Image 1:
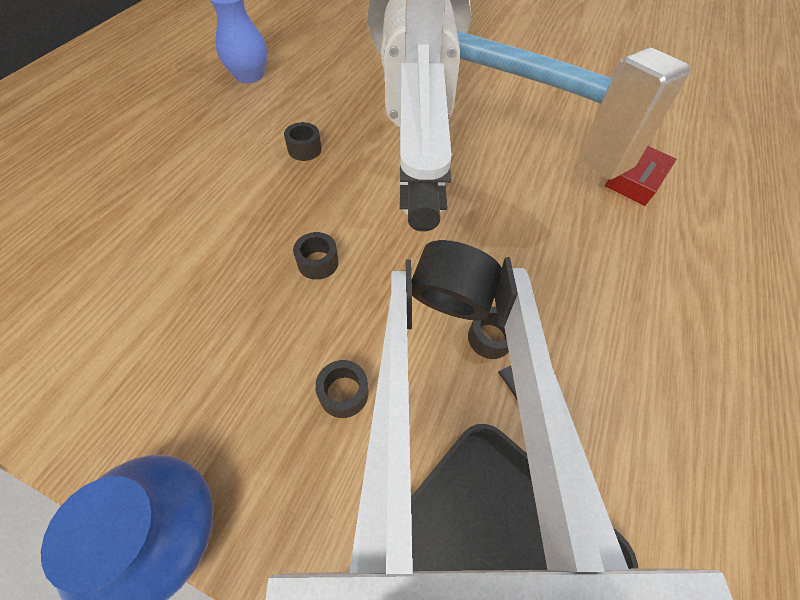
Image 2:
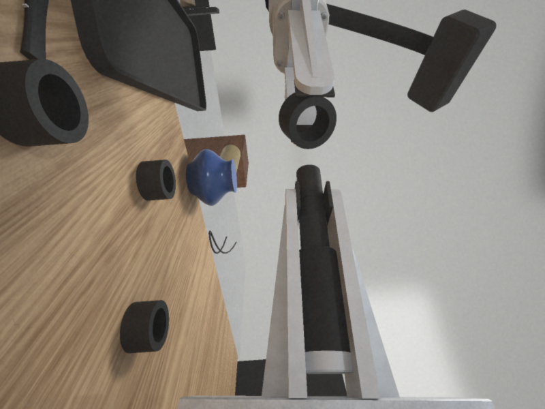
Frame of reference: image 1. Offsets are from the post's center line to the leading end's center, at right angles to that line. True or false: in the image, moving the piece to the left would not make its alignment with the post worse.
True
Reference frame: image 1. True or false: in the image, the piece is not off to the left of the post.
True
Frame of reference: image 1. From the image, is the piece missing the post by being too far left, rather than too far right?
No
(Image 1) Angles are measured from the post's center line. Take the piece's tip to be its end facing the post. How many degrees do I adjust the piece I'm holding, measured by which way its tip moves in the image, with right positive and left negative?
-23°
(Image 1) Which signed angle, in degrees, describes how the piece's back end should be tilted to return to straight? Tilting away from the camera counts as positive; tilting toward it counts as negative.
-16°
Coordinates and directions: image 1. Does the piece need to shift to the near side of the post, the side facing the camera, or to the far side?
far
